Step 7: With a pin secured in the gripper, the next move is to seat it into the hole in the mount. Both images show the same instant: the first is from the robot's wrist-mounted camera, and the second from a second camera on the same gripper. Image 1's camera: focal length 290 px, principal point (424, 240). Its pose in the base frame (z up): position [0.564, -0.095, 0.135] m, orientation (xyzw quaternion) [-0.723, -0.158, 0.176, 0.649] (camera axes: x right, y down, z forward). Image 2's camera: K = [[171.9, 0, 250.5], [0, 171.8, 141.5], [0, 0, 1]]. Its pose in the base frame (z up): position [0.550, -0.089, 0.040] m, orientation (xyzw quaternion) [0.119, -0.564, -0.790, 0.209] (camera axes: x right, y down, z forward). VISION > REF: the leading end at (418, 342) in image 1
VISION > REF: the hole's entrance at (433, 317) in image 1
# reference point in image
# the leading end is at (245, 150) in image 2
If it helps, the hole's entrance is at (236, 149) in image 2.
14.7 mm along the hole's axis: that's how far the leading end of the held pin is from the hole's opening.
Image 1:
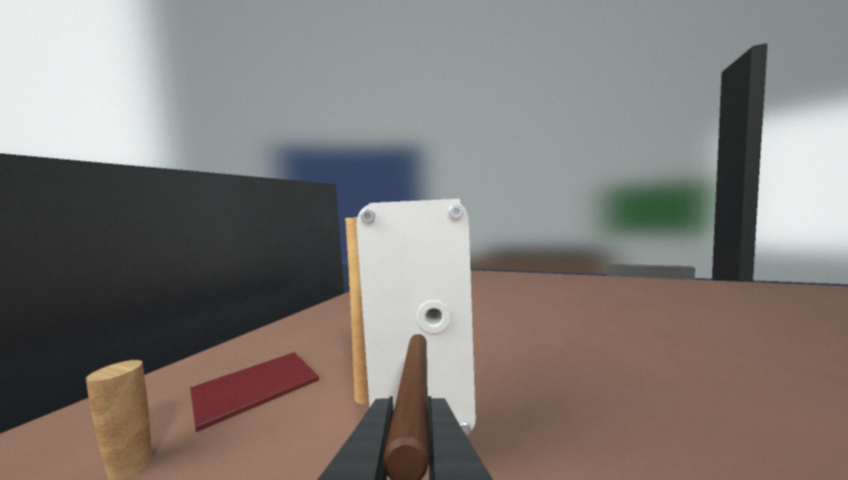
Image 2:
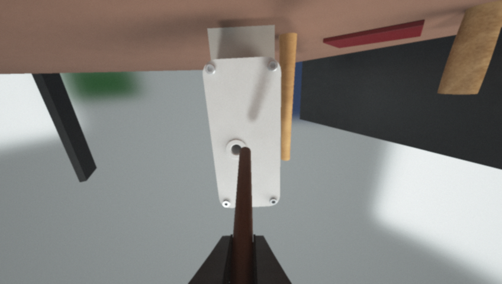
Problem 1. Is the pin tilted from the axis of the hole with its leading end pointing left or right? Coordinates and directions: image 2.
Left

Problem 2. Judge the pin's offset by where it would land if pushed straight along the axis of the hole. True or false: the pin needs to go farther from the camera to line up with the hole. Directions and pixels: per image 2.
True

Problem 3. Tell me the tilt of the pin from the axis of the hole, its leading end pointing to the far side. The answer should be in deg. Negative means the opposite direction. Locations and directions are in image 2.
-11

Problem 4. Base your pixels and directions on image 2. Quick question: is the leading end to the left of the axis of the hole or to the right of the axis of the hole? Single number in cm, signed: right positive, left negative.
0.61

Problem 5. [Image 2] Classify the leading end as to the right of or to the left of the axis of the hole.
Right
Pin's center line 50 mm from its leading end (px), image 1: (412, 397)
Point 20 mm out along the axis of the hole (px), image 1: (435, 336)
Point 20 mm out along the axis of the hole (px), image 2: (234, 161)
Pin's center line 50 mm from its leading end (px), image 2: (243, 221)
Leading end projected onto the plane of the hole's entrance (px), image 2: (245, 143)
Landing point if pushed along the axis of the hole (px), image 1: (418, 328)
